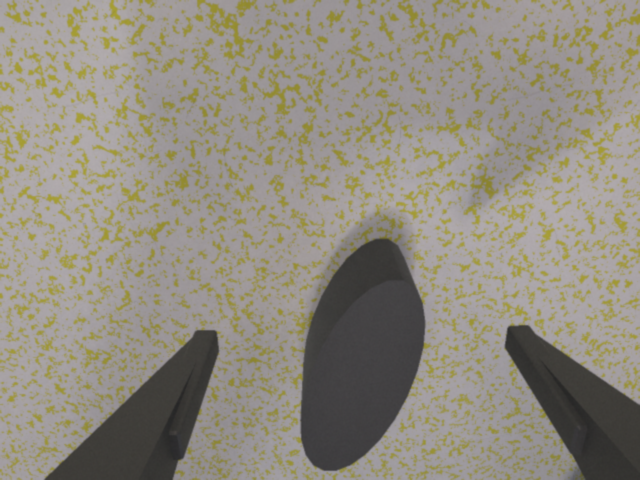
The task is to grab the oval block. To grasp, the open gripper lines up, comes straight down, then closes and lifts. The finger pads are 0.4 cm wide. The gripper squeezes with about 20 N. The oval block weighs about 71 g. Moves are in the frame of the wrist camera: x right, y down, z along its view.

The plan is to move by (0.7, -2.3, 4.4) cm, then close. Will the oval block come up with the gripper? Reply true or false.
false

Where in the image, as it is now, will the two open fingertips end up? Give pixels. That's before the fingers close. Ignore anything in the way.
(265, 252) and (477, 249)

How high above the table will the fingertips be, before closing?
0.9 cm
